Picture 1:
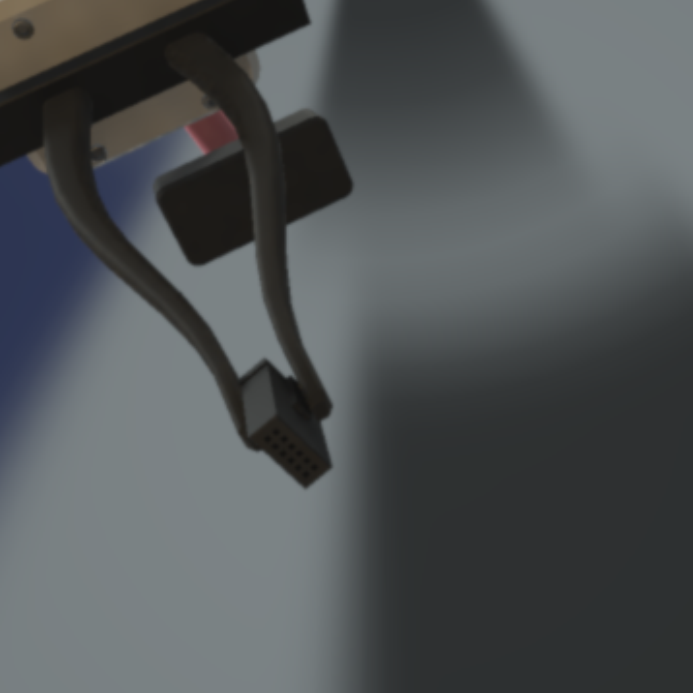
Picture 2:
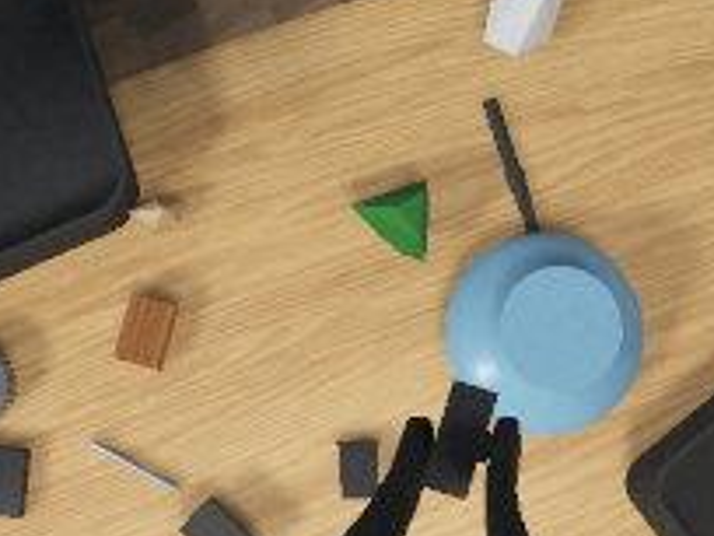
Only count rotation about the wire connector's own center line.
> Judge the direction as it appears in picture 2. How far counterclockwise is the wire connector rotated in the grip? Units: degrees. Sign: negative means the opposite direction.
-17
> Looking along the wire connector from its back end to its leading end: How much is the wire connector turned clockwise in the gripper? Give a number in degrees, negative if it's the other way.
17
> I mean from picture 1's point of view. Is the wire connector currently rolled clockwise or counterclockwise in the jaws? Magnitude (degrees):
Counterclockwise, 17 degrees
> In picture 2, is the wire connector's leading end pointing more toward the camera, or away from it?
Away
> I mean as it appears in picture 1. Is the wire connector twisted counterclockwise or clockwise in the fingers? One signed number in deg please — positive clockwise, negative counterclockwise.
-17
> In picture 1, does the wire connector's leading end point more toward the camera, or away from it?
Toward
